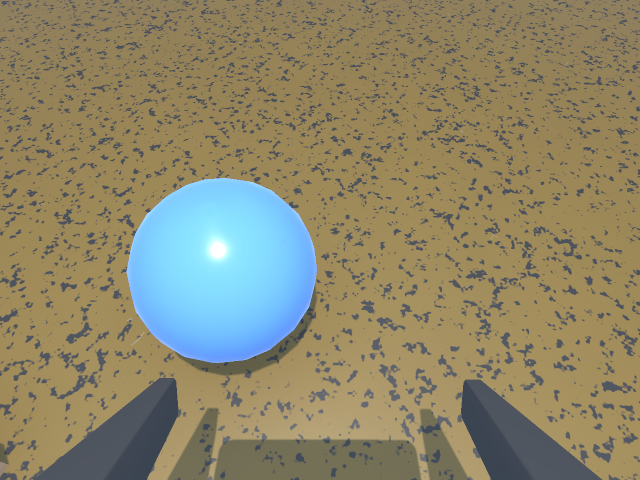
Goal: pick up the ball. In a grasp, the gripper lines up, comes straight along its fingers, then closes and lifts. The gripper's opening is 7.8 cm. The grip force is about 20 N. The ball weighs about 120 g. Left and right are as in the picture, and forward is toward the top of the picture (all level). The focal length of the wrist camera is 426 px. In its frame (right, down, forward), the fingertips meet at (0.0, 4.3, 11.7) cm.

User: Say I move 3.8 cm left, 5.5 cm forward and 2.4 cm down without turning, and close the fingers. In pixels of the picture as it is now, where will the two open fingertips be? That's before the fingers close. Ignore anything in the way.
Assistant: (125, 272) and (321, 273)

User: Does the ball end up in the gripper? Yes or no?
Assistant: Yes
